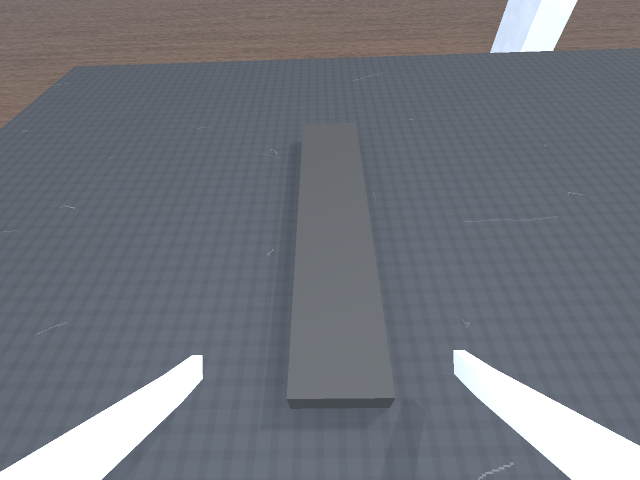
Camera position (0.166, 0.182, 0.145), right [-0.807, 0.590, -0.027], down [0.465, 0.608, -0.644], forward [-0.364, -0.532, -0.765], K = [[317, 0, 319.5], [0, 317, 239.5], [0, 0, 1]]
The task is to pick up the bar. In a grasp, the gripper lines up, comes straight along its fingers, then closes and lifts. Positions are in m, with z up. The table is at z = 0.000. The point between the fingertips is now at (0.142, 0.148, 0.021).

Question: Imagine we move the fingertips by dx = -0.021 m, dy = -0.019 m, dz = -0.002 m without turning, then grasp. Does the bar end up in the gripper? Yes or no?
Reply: No
